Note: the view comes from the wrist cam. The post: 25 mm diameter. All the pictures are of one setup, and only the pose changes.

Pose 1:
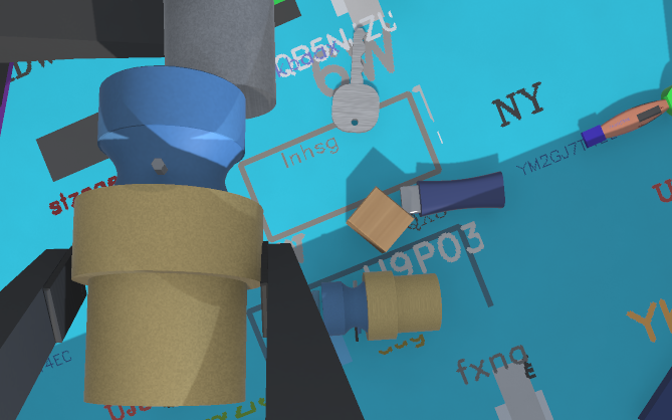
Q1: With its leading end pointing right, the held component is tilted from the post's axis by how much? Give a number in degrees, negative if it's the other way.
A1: +2.3
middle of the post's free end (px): [221, 103]

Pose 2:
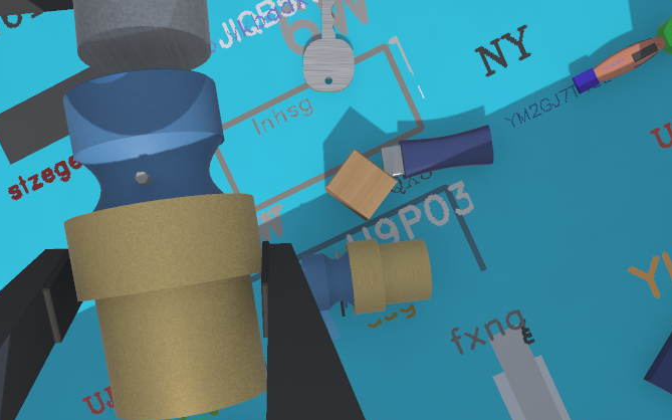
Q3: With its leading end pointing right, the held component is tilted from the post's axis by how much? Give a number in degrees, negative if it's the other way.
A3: -4.8
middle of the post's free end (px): [145, 54]
